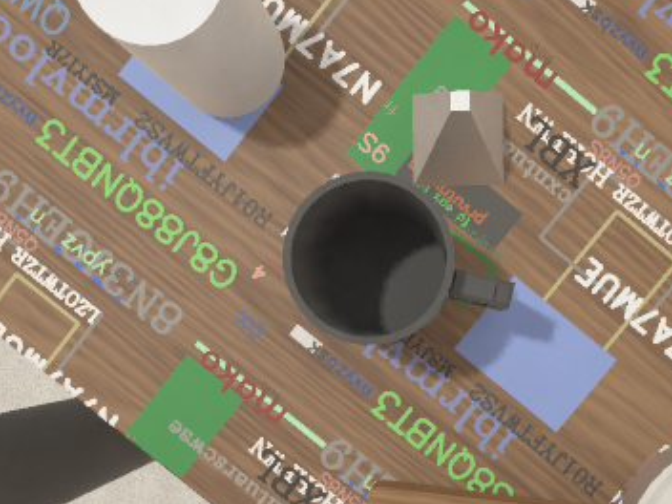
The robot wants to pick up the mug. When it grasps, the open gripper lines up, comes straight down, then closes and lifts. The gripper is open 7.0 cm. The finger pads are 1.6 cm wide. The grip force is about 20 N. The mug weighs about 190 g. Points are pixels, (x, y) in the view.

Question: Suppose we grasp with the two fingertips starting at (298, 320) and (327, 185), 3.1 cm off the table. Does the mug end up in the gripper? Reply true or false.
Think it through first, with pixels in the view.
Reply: Way in: clear.
The fingers overlap it by 5.4 cm from their tips.
They only catch its edge, so the first finger pushes it aside.
Answer: false
